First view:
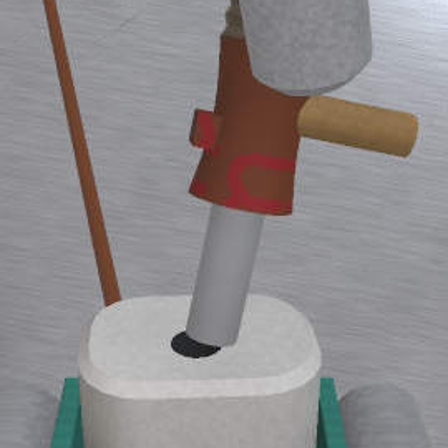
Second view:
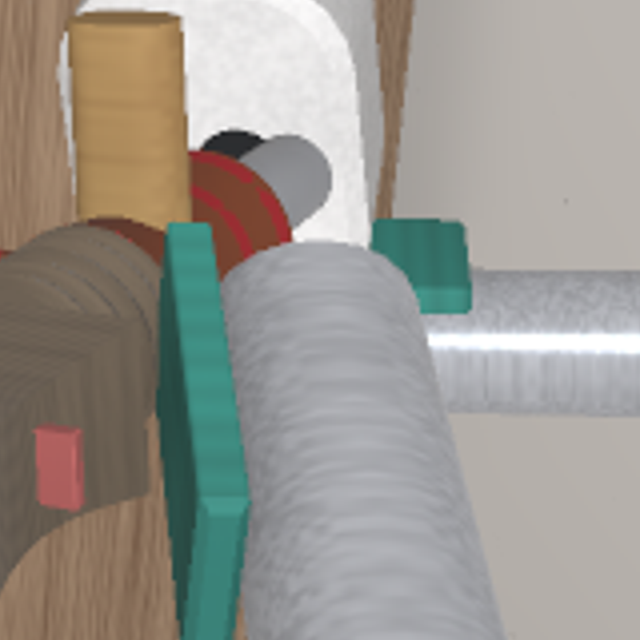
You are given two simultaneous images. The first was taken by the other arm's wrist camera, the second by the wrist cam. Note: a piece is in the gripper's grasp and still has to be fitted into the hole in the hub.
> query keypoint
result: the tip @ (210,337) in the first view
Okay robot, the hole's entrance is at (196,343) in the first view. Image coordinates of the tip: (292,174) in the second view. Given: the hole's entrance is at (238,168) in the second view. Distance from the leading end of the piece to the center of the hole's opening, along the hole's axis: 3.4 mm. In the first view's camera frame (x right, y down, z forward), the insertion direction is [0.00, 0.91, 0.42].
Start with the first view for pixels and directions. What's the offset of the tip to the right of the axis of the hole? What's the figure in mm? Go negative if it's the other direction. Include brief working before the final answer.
Tip at (210,337), hole at (196,343)
Gap along the axis ≈ 3.4 mm
Pushed straight in, it lands at (210,364)
Its miss has a component of 14.1 px to the right
Scale that way ≈ 9.18 px/mm
Offset = 14.1 / 9.18 = 1.5 mm
So: 1.5

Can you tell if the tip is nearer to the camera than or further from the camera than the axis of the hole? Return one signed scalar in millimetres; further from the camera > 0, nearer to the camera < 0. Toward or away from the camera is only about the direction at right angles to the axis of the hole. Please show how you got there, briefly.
The first view: tip at (210,337), hole at (196,343)
The second view: tip at (292,174), hole at (238,168)
Let g be the gap along the axis, d the offset away from the first view's camera, and s the offset to the right in the first view
s ≈ 1.5 mm
In the first view it looks 0.6 mm out along the axis: 0.84 g + 0.55 d - 0.01 s = 0.6
In the second view it looks 3.5 mm across the axis (right is positive): -0.96 d - 0.28 s = 3.5
Solving: g = 3.4 mm, d = -4.1 mm
So: -4.1

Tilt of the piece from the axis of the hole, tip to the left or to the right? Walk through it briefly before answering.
Tip at (210,337)
20 mm back along its center line: (251,151)
If it were straight, that would be at (211,158)
The difference has a component of 41.5 px to the right
At about 10.2 px/mm, that's 41.5 / 10.2 = 4.1 mm
Its rear end leans asin(4.1 / 20) = 12° that way, so its tip points to the left
So: left

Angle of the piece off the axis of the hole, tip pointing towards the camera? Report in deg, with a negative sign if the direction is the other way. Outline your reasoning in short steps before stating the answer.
If it were straight, the piece would be seen about 57° from end-on
It's seen about 72° from end-on
Its rear end leans 72 - 57 = 15° further from the camera, so its tip points nearer to the camera
So: 15

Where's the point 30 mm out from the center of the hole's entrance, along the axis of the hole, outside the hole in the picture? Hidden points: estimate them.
(195,79)

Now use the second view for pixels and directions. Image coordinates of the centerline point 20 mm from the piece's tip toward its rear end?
(171,265)

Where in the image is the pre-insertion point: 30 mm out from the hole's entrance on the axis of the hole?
(166,427)

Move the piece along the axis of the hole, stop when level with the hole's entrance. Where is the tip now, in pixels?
(298,150)

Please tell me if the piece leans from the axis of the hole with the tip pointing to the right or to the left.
right

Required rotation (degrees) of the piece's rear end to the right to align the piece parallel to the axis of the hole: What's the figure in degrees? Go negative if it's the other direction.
16
